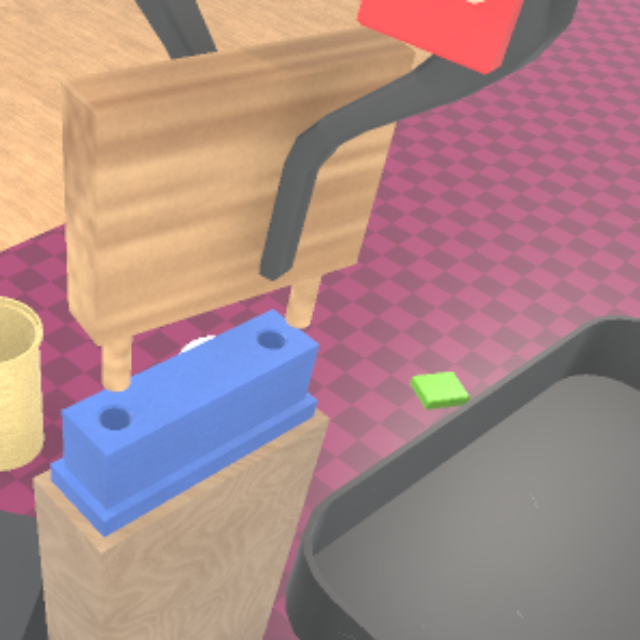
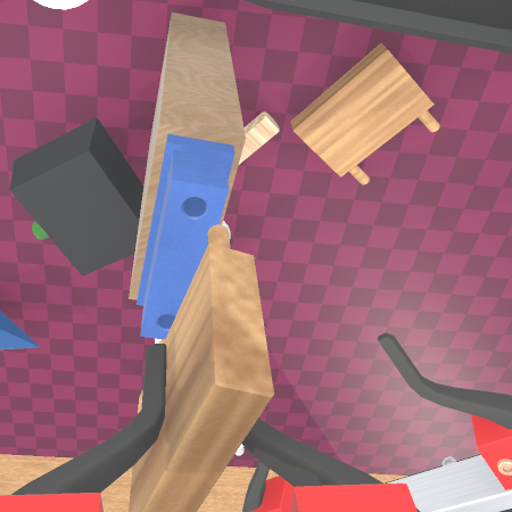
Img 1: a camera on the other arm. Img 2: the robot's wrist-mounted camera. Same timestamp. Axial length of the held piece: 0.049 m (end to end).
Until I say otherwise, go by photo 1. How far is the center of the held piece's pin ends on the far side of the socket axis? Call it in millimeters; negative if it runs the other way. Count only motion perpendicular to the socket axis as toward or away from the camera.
-2.1

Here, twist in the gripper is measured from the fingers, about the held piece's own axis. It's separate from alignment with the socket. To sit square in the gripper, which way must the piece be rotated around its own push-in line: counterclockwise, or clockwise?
It must be rotated counterclockwise, by 20 degrees.

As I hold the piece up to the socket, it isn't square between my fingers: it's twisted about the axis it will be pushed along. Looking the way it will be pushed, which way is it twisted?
Clockwise

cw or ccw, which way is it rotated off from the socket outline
cw

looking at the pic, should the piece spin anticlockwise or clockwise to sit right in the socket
anticlockwise

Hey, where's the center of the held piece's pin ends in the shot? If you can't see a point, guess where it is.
[211, 351]

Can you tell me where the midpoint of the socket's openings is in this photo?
[197, 375]

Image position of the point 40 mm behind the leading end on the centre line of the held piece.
[241, 132]

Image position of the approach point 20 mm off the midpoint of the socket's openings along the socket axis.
[208, 286]

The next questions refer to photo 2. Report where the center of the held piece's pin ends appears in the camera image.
[190, 291]

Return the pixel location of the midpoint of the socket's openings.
[180, 269]

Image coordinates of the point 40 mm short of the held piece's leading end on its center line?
[190, 432]

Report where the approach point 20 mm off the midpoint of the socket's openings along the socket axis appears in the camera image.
[178, 325]

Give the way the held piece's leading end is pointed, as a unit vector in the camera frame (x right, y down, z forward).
[0.00, -0.56, 0.83]

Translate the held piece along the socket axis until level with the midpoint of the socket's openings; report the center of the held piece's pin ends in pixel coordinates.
[190, 271]

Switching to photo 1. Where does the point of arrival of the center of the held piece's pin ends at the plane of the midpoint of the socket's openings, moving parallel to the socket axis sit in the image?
[206, 384]
